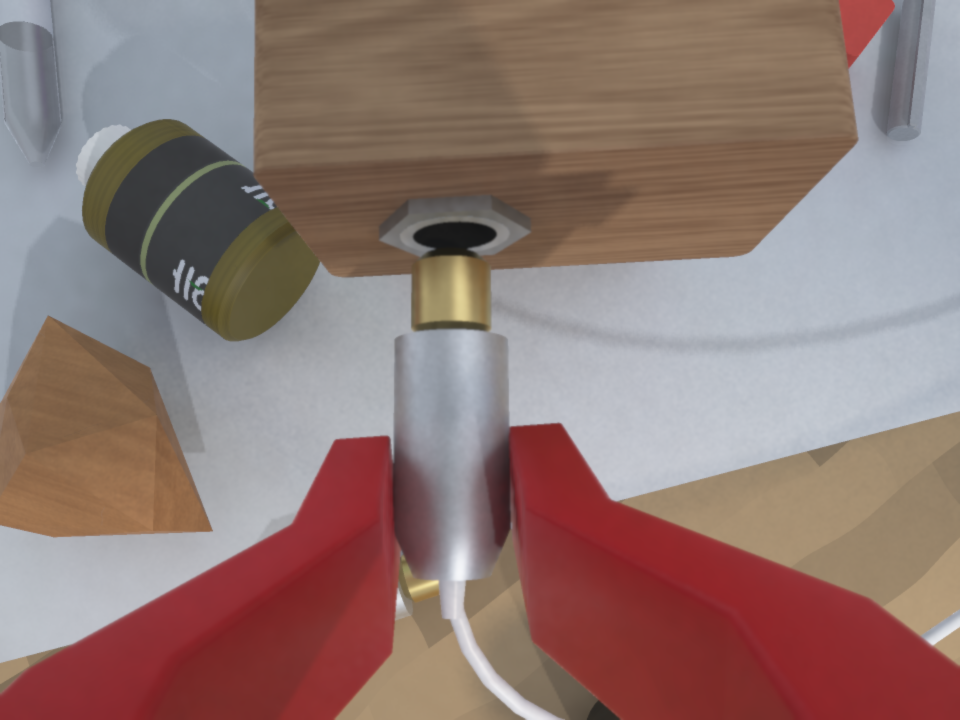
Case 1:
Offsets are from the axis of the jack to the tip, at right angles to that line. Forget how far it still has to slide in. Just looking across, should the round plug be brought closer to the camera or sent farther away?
closer
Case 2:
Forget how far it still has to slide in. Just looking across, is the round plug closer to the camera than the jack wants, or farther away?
farther away
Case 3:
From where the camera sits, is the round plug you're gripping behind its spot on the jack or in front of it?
Behind
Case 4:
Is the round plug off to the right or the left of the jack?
It's off to the left.
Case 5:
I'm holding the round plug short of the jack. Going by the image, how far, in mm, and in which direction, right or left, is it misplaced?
0.7 mm, left
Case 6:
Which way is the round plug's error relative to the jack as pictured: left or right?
Left
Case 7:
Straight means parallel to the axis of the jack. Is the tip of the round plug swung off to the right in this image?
Yes.
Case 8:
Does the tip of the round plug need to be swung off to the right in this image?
No.
